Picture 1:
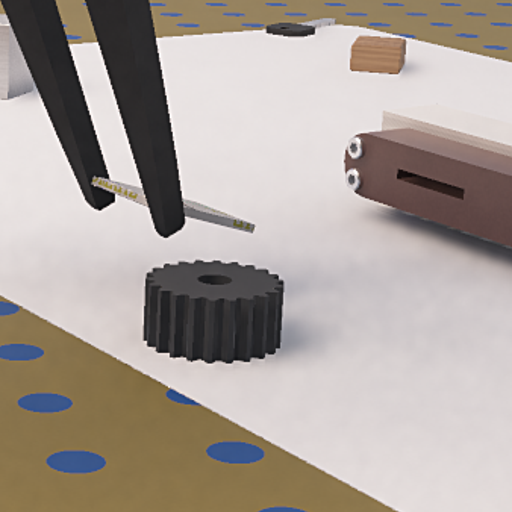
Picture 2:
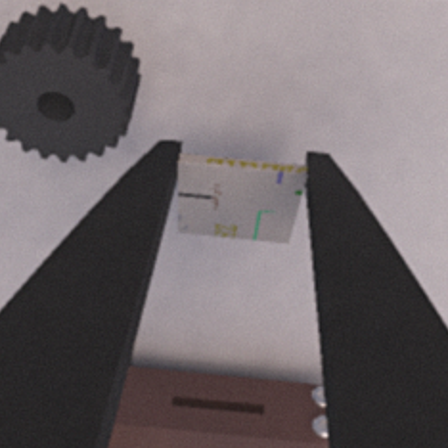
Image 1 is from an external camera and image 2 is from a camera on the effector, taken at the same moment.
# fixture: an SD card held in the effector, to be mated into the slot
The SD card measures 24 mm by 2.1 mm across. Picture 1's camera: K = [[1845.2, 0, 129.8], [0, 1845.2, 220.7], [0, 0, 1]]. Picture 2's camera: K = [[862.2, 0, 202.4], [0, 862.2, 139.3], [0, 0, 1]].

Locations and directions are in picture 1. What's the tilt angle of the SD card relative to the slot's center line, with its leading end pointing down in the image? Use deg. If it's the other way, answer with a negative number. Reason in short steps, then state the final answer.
Leading end at (224, 217)
30 mm back along its center line: (126, 192)
If it were straight, that would be at (122, 233)
The difference has a component of 39.0 px up in the image
At about 4.32 px/mm, that's 39.0 / 4.32 = 9.0 mm
Its rear end leans asin(9.0 / 30) = 17° that way, so its leading end points down in the image
Answer: 17

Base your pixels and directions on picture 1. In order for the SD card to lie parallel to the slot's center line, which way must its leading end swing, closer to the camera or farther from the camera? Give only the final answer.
closer
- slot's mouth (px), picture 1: (429, 183)
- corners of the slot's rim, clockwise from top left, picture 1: (397, 168), (464, 189), (463, 200), (396, 179)
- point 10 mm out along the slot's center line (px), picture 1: (401, 188)
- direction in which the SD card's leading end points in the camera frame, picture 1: [0.78, 0.19, 0.60]
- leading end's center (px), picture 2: (233, 234)
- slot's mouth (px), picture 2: (218, 405)
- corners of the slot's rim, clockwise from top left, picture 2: (173, 396), (264, 404), (264, 414), (171, 405)
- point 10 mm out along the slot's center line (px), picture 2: (219, 384)
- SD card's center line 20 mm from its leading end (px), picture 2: (239, 192)
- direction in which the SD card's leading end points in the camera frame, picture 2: [-0.02, 0.50, 0.86]
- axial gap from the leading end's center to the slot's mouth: 67.3 mm
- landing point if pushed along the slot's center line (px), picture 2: (220, 403)
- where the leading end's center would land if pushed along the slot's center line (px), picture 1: (428, 186)
